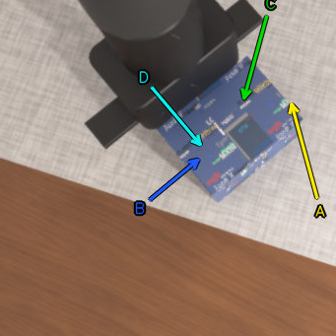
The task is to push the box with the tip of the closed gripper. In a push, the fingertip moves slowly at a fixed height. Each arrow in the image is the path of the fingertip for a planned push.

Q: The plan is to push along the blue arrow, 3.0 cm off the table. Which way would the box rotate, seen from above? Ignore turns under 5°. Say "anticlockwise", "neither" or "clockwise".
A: neither

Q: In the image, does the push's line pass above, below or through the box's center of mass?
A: Through it

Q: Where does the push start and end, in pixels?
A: From (150, 199) to (197, 160)
